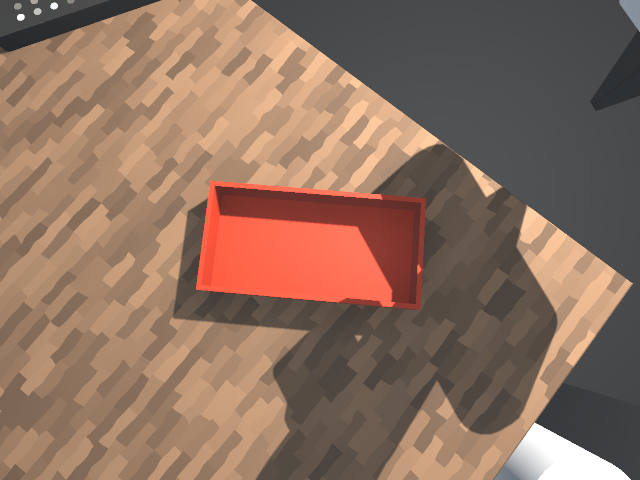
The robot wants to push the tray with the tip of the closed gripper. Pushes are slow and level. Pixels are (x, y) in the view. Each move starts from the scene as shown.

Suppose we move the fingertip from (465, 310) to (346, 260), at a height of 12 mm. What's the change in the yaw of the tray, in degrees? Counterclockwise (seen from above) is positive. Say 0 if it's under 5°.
0

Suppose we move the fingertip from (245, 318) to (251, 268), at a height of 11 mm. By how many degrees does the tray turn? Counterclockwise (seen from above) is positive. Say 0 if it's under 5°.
-15

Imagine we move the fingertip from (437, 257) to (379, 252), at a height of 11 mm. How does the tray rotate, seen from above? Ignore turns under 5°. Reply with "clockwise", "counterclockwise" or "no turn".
no turn
